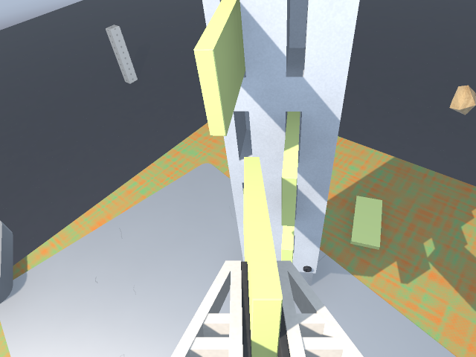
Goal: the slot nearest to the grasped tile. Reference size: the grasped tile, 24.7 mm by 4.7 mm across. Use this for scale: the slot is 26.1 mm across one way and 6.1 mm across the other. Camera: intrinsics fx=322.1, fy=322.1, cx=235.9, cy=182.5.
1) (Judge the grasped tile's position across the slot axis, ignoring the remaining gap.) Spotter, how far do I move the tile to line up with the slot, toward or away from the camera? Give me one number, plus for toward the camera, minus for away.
-6.6 mm

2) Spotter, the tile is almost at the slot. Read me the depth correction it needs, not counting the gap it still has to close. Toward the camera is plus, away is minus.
-6.6 mm

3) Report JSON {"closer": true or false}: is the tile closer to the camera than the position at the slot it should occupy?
{"closer": true}

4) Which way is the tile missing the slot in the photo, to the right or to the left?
It's missing it to the right.

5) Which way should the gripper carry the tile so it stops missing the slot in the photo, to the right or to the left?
It should carry it to the left.

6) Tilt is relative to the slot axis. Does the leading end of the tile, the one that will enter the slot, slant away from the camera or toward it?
away

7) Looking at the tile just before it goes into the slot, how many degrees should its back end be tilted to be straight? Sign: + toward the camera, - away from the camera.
-21°

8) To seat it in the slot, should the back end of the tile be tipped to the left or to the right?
left

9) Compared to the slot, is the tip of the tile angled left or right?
Left.

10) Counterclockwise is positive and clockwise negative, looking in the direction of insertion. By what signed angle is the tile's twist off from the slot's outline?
-4°

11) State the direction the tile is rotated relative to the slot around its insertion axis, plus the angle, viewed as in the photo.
clockwise, 4°

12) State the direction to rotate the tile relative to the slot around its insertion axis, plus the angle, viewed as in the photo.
counterclockwise, 4°
